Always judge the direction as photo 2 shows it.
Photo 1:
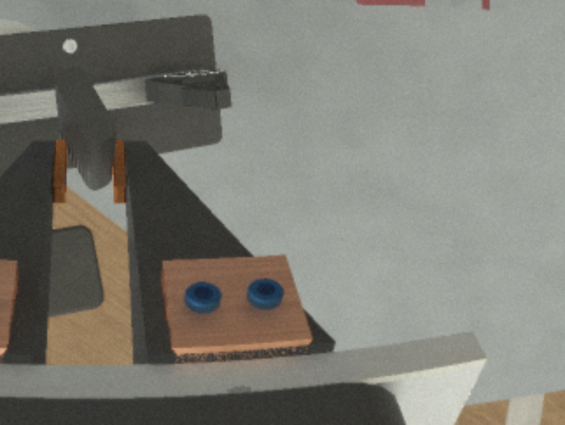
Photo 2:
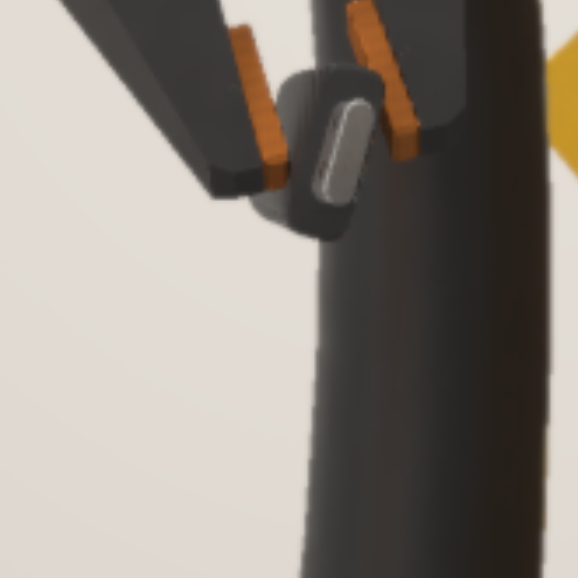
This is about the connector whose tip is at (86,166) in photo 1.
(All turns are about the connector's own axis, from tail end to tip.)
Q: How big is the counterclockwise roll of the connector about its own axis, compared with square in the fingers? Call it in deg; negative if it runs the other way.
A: -28

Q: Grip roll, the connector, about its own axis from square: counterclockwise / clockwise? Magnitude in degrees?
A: 28° clockwise
